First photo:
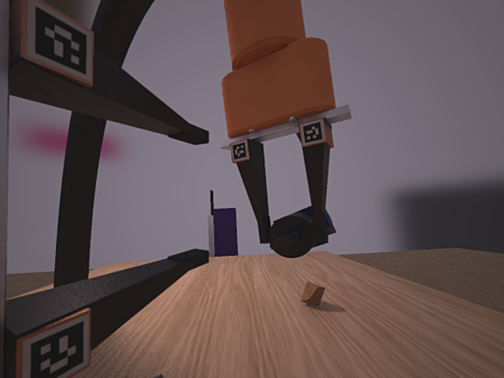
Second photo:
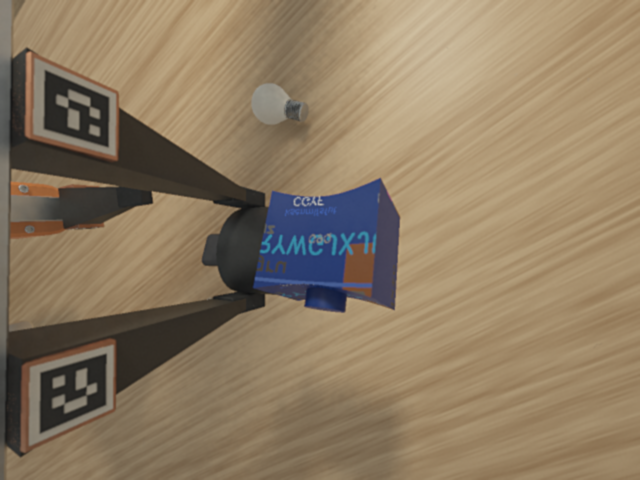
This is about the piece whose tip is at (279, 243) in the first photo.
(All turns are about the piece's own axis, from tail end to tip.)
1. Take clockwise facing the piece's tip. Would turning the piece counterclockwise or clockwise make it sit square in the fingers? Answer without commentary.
Clockwise
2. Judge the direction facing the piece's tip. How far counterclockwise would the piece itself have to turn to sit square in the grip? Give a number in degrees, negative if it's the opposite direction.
-17
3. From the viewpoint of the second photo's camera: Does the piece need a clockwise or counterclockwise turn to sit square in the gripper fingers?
Counterclockwise
